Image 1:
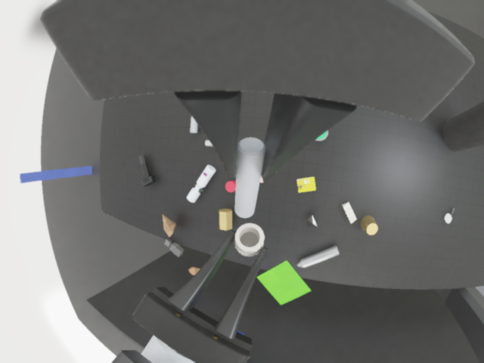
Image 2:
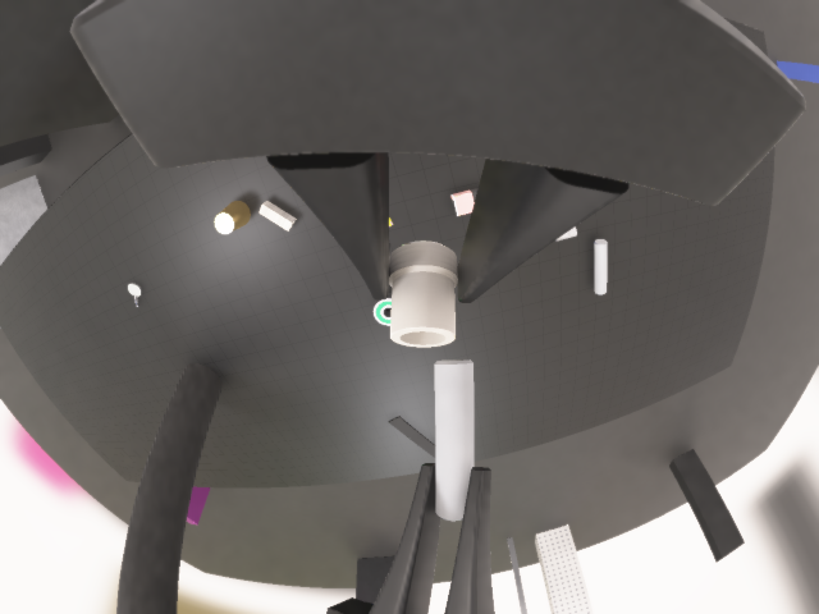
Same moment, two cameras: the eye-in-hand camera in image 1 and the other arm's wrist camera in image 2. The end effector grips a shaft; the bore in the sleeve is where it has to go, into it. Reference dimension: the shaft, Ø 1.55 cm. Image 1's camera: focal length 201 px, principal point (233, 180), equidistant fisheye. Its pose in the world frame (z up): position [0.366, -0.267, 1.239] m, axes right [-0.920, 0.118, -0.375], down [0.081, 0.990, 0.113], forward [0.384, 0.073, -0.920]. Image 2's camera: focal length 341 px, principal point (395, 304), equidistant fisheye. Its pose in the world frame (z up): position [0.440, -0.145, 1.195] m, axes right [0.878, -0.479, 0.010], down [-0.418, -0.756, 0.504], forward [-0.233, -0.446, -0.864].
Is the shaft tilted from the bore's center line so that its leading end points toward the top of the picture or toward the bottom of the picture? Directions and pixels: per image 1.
Down
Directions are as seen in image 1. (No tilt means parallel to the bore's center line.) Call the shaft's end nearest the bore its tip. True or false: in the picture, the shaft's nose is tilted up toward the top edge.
False
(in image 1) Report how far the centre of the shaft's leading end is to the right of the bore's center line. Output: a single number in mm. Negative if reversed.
-4
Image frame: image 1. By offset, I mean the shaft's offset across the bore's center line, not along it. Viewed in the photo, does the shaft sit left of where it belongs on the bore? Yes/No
Yes
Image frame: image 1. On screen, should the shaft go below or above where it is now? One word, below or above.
below
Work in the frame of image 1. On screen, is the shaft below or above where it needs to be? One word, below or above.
above
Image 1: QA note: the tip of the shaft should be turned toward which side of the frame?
Right
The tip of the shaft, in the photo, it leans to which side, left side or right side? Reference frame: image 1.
left
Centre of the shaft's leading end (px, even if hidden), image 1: (244, 210)
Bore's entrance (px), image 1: (249, 237)
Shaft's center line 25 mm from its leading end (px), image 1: (246, 191)
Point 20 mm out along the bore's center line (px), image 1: (250, 232)
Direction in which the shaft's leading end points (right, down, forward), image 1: [-0.02, 0.65, 0.76]
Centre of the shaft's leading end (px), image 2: (453, 360)
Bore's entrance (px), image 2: (422, 338)
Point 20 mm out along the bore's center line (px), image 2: (422, 396)
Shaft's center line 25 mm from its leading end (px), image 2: (454, 422)
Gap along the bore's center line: 4 mm
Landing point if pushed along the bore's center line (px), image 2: (453, 351)
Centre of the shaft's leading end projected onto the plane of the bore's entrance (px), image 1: (244, 211)
